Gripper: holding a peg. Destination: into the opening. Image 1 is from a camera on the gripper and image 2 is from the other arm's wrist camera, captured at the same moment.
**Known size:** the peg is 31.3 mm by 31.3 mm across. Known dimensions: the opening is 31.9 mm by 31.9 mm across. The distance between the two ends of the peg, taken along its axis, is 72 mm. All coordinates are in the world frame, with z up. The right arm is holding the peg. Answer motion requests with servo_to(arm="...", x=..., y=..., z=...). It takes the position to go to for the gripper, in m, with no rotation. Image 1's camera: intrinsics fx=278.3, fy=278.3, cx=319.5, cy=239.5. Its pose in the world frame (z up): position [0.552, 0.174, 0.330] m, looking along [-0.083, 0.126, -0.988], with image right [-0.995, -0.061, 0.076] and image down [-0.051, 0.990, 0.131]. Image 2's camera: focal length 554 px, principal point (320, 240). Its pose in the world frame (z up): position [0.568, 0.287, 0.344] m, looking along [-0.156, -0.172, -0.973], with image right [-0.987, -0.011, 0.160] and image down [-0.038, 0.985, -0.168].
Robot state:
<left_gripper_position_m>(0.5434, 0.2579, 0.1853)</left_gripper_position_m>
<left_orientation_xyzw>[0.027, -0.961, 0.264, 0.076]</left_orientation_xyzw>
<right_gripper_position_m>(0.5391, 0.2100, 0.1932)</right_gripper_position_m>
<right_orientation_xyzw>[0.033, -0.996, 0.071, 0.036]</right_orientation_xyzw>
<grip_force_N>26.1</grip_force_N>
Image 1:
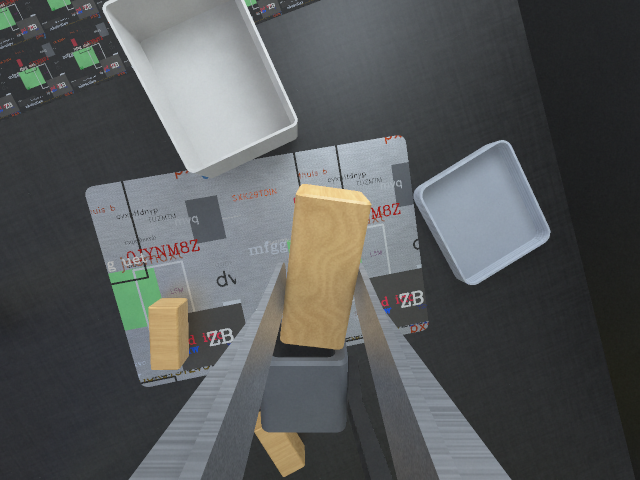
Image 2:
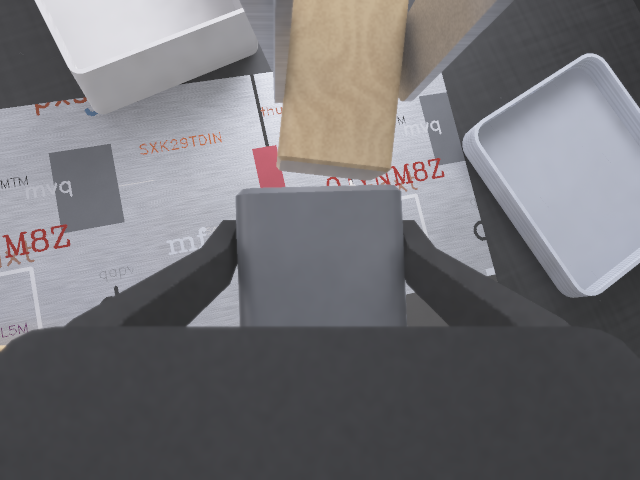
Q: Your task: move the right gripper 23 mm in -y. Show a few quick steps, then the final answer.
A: Now at (0.5391, 0.2100, 0.1932)
Move by (0.0000, -0.0230, 0.0000)
x: 0.5391 + 0.0000 = 0.5391
y: 0.2100 - 0.0230 = 0.1870
z: 0.1932 + 0.0000 = 0.1932
=> servo_to(arm="right", x=0.5391, y=0.1870, z=0.1932)
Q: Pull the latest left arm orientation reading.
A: [0.027, -0.961, 0.264, 0.076]
